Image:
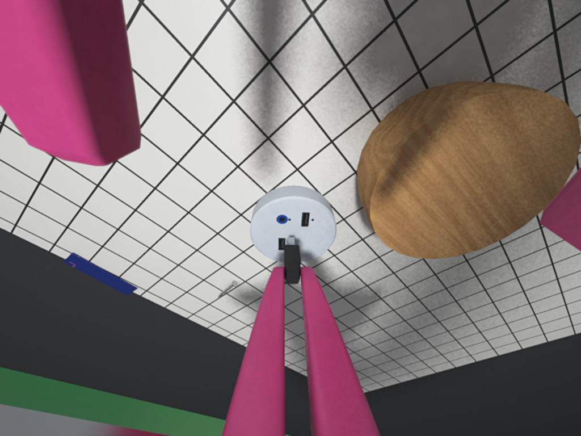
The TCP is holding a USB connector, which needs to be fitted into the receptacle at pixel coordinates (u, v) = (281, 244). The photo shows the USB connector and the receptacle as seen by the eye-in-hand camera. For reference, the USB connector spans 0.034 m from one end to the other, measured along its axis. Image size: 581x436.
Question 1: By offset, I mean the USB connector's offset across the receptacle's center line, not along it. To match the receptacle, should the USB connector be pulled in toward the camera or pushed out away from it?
Pushed out
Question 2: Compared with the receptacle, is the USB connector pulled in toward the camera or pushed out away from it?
Pulled in
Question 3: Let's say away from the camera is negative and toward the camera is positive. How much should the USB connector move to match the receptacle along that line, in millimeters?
-8.1 mm
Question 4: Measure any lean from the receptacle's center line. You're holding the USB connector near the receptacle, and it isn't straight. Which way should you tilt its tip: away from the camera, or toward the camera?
toward
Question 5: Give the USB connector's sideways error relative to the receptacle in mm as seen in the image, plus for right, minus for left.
+6.9 mm
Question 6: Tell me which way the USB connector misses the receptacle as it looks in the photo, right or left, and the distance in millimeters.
Right, 6.9 millimeters
